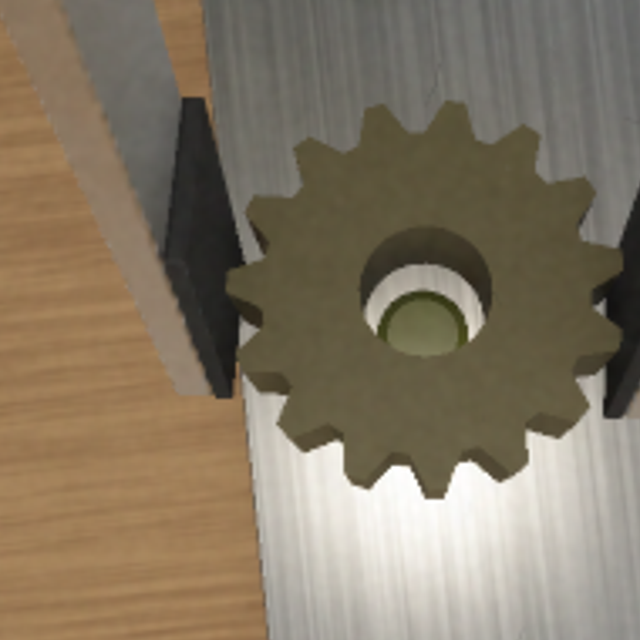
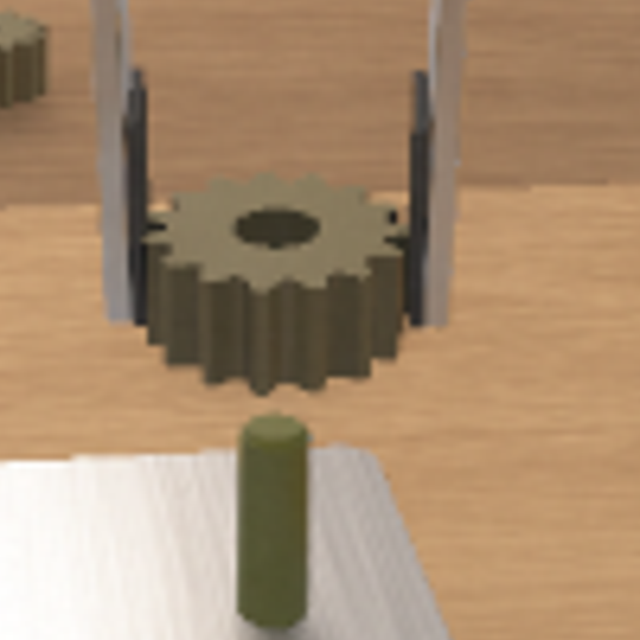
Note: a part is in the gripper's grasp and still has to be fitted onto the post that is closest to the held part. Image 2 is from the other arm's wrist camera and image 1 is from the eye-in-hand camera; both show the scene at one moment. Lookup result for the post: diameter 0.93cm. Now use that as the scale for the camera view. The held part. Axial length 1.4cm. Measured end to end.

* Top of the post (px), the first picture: (422, 334)
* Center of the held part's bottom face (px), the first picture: (423, 321)
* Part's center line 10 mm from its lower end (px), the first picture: (425, 300)
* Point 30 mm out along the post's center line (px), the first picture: (422, 304)
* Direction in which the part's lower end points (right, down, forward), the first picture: [0.01, 0.15, 0.99]
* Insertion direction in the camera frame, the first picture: [0.02, 0.06, 1.00]
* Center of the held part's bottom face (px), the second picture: (275, 329)
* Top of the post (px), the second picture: (275, 426)
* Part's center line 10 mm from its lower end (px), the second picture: (276, 257)
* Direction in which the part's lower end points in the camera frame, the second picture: [0.02, 0.92, 0.40]
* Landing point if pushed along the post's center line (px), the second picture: (274, 426)
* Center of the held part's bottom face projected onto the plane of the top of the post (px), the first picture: (423, 333)

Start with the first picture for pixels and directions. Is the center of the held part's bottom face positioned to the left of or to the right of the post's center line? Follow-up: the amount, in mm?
0 mm

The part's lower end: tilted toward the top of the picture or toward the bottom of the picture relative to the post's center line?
Down
